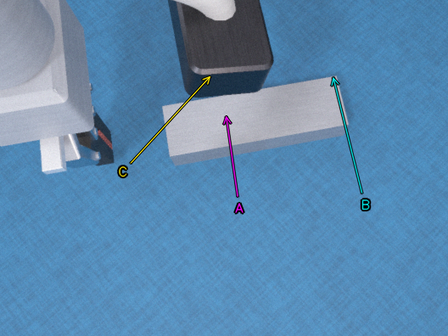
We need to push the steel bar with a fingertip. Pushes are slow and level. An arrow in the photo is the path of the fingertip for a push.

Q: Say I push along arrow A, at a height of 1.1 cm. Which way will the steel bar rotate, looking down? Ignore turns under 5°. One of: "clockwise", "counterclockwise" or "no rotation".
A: clockwise
